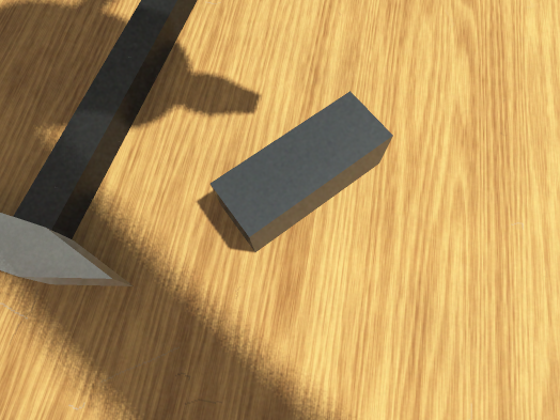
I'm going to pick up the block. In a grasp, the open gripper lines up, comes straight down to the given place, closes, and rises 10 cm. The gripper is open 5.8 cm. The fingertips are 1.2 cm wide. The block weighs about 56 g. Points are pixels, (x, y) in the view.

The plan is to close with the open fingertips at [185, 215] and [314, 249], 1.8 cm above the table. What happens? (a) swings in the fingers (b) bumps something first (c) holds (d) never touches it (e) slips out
e
